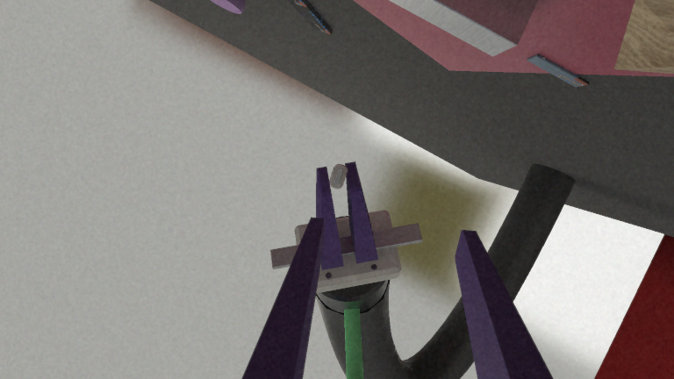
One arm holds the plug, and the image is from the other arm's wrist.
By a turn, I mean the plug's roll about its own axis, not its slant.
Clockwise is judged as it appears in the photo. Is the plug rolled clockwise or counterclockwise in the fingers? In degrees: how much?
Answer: Clockwise, 26°
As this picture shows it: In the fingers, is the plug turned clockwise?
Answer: Yes
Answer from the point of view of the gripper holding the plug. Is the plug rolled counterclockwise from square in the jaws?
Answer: Yes
